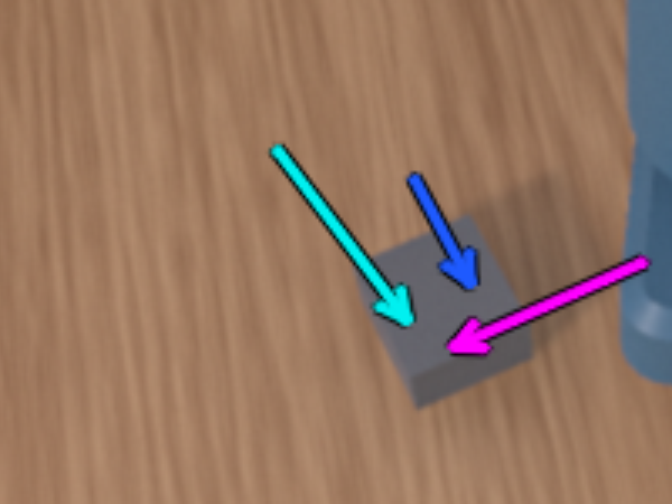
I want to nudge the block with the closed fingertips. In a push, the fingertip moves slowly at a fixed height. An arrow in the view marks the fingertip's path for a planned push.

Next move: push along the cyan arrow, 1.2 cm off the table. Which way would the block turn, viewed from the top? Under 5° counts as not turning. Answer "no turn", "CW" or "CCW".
CCW
